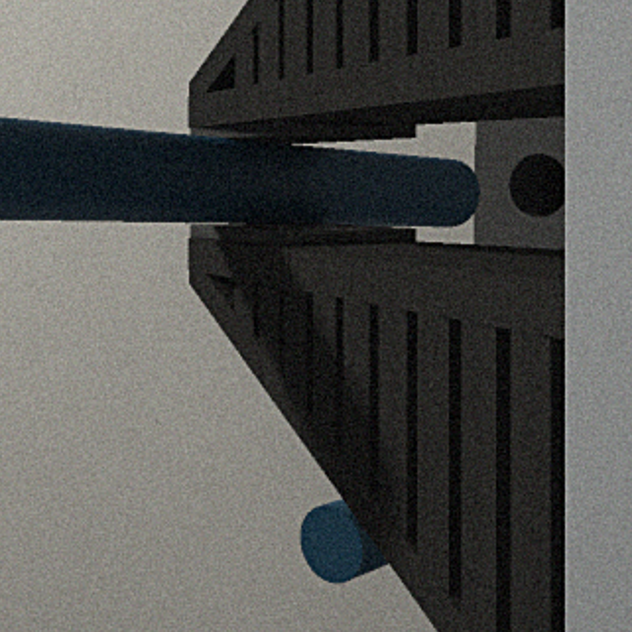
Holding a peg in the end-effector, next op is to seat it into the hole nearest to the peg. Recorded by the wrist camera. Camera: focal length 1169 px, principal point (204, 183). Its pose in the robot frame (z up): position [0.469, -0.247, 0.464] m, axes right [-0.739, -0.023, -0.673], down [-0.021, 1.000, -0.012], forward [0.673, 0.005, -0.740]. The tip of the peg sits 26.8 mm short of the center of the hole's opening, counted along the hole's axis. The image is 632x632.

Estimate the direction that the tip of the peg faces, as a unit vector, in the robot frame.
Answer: [-0.03, 0.02, -1.00]

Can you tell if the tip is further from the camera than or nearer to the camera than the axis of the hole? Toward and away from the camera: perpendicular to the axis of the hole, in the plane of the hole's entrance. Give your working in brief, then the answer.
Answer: Tip at (449, 193), hole at (538, 185)
Gap along the axis ≈ 26.8 mm
Pushed straight in, it lands at (542, 194)
Its miss has a component of 4.3 px nearer to the camera
Scale that way ≈ 6.23 px/mm
Offset = 4.3 / 6.23 = 0.7 mm
Answer: Nearer

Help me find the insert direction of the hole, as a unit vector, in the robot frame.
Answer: [0.00, 0.00, -1.00]

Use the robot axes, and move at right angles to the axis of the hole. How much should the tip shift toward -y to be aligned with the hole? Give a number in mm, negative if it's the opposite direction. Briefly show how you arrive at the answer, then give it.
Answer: Move toward the bottom of the picture ≈ -1.3 mm, along [-0.01, 1.00, 0.00]
Move further from the camera ≈ 0.7 mm, along [1.00, 0.01, 0.00]
y: -1.3 × 1.0 + 0.7 × 0.01 = -1.3 mm
Answer: 1.3

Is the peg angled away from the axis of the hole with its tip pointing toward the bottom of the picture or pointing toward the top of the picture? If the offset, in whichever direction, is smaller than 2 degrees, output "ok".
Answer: ok

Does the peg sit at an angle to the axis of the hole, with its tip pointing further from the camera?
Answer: No

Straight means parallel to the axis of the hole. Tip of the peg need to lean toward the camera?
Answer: No

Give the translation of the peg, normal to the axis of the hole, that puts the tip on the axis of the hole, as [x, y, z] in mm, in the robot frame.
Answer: [0.7, -1.2, 0.0]

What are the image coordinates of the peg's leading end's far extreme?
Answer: (421, 192)

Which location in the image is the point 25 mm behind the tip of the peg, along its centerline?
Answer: (334, 186)

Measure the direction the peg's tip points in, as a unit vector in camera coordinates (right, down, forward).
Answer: [0.69, 0.04, 0.72]
